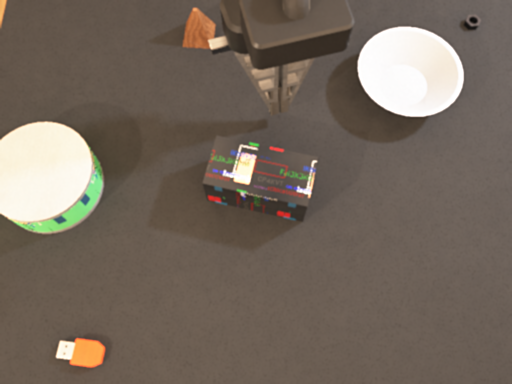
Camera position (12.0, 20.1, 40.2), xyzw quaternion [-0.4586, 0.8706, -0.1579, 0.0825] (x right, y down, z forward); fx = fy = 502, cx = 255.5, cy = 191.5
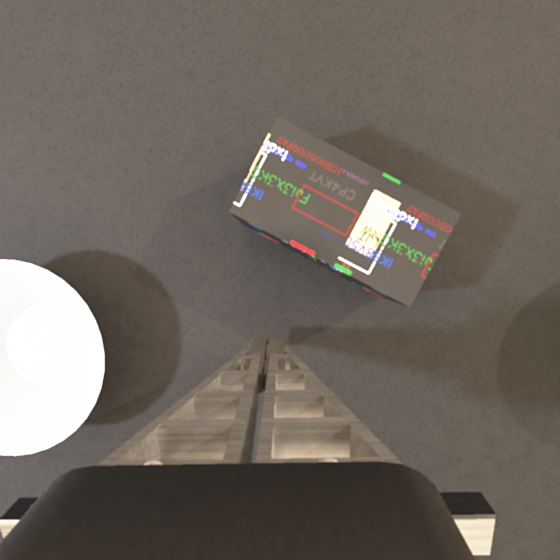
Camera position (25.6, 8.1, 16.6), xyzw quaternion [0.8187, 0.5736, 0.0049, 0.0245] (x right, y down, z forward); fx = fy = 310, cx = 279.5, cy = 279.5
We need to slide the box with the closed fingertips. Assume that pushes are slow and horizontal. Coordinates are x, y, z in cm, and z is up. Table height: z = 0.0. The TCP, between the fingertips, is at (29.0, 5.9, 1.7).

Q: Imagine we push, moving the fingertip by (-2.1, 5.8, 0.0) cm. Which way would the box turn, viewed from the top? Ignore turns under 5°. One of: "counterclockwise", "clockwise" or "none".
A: counterclockwise

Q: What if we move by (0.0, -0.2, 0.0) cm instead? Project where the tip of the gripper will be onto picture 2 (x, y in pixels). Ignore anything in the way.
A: (264, 347)

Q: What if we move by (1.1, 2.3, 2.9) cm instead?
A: (329, 371)

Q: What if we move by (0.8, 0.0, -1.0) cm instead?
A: (274, 355)
